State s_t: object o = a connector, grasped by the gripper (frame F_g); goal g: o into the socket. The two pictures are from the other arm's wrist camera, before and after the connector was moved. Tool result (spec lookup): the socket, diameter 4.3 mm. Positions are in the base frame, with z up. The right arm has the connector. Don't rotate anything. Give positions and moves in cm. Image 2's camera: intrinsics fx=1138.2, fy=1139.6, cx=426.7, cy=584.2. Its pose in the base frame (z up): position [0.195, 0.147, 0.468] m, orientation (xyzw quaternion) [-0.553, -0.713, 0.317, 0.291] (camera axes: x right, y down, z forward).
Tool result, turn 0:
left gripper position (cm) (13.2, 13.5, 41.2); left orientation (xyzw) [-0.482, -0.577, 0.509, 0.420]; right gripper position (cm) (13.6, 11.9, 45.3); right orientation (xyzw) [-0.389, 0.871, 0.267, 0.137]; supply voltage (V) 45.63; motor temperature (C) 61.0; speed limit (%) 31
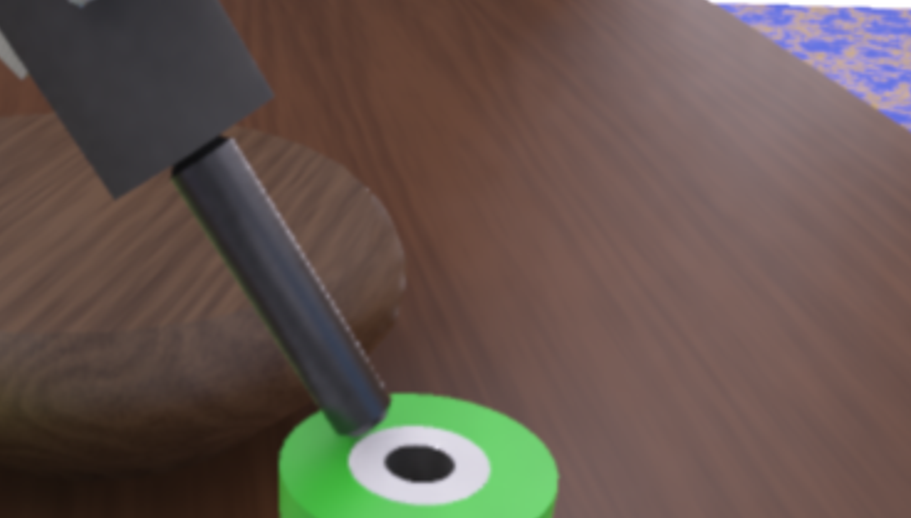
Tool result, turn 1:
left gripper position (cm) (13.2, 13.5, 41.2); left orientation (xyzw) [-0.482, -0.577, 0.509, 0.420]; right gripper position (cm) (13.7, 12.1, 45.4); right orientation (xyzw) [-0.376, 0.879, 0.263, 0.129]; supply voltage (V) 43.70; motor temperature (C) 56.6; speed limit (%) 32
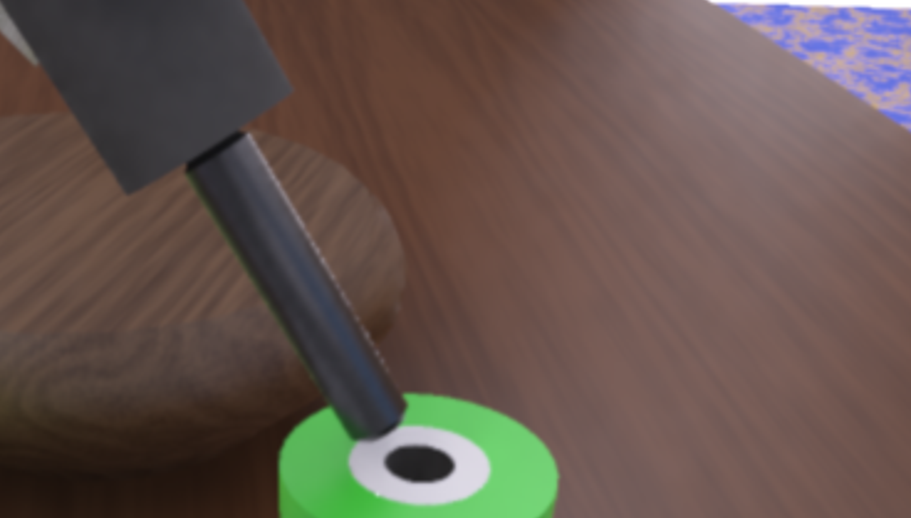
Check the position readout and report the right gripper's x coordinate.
13.7
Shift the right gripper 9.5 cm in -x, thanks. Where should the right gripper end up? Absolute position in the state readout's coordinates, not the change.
(4.2, 12.1, 45.4)
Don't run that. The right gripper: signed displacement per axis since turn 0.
(0.1, 0.2, 0.1)
